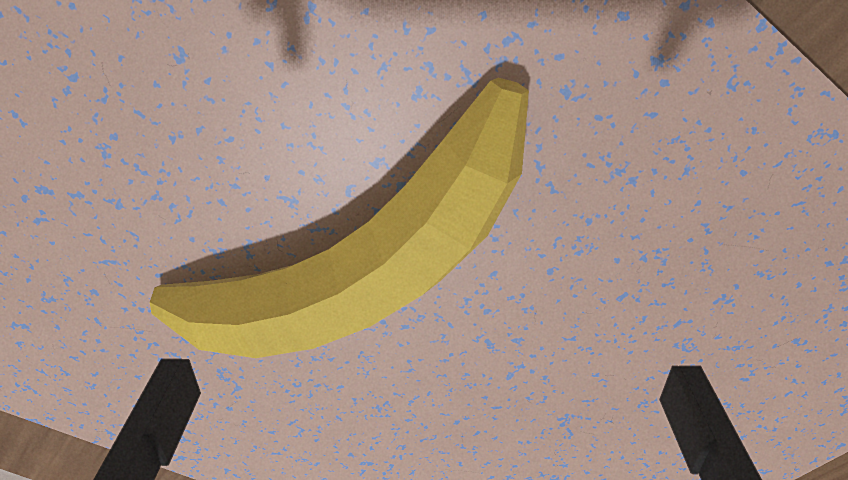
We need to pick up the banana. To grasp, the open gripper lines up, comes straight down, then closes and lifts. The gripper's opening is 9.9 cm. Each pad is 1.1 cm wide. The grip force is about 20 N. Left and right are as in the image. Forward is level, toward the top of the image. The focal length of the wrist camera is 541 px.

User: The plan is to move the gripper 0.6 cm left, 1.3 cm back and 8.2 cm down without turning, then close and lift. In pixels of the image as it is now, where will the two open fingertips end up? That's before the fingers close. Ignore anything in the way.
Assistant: (272, 219) and (555, 222)

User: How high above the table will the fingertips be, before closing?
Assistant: 0.8 cm

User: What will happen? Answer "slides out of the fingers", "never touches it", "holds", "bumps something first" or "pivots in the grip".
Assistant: holds
